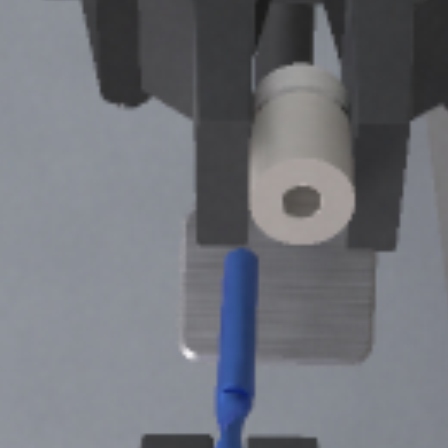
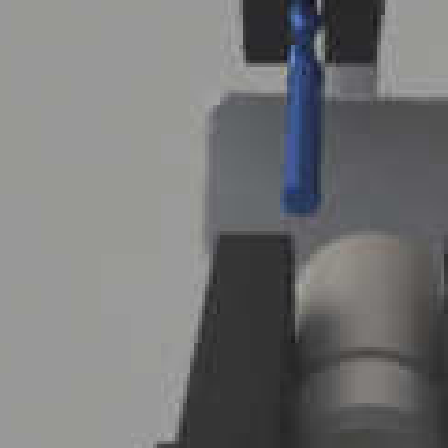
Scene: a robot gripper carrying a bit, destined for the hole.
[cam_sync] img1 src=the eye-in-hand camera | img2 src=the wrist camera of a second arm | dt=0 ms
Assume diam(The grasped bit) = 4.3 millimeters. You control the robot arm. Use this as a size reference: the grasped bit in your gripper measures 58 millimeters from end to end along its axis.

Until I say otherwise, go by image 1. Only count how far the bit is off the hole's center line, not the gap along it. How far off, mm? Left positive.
8 mm
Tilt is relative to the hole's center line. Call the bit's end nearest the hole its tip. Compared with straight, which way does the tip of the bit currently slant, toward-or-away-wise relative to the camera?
Away from the camera
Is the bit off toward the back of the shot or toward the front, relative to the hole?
Toward the front
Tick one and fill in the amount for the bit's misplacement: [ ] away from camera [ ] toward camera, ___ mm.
Toward camera, 5 mm
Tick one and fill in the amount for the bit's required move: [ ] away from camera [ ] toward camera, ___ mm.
Away from camera, 5 mm
